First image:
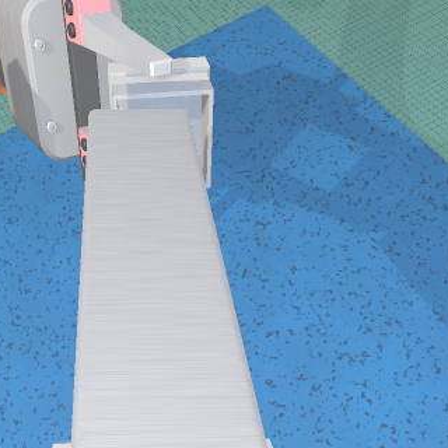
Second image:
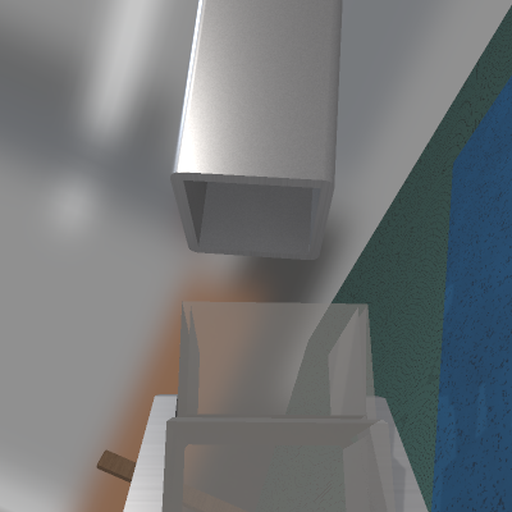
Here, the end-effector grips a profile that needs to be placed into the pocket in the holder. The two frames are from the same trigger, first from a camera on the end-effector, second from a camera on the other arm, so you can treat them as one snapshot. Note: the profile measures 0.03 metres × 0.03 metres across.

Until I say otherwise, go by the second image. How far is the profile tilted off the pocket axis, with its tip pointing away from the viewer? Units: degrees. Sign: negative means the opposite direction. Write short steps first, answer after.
Tip at (252, 221)
50 mm back along its center line: (270, 35)
If it were straight, that would be at (252, 34)
The difference has a component of 1.1 px away from the viewer
At about 3.72 px/mm, that's 1.1 / 3.72 = 0.3 mm
Its rear end leans asin(0.3 / 50) = 0° that way
Answer: 0
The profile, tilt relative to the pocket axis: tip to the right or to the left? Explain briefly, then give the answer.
Tip at (252, 221)
50 mm back along its center line: (270, 35)
If it were straight, that would be at (252, 34)
The difference has a component of 18.4 px to the right
At about 4.26 px/mm, that's 18.4 / 4.26 = 4.3 mm
Its rear end leans asin(4.3 / 50) = 5° that way, so its tip points to the left
Answer: left
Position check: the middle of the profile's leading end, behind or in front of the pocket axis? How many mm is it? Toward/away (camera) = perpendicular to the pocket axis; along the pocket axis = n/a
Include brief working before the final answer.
The second image: tip at (252, 221), pocket at (268, 333)
The first image: tip at (138, 157), pocket at (163, 144)
Let g be the gap along the axis, d the offset away from the second image's camera, and s the offset to the right in the second image
s ≈ -3.2 mm
In the second image it looks 23.0 mm out along the axis: 0.94 g - 0.33 d - 0.01 s = 23.0
In the first image it looks -8.6 mm across the axis (right is positive): 0.98 d - 0.22 s = -8.6
Solving: g = 21.1 mm, d = -9.5 mm
Answer: in front, 9.5 mm
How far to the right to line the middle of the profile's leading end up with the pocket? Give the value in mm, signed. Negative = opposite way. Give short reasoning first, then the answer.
Tip at (252, 221), pocket at (268, 333)
Gap along the axis ≈ 21.0 mm
Pushed straight in, it lands at (252, 317)
Its miss has a component of 15.9 px to the left
Scale that way ≈ 4.97 px/mm
Offset = 15.9 / 4.97 = 3.2 mm
Answer: +3.2
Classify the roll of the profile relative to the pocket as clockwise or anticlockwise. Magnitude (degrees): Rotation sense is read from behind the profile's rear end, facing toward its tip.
clockwise, 3°
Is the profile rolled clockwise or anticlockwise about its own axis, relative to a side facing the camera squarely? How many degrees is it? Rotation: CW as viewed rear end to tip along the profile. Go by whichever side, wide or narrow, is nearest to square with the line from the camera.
clockwise, 4°
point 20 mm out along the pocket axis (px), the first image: (167, 166)
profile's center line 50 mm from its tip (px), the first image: (145, 248)
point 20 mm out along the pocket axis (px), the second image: (267, 248)
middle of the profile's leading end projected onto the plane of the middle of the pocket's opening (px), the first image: (136, 134)
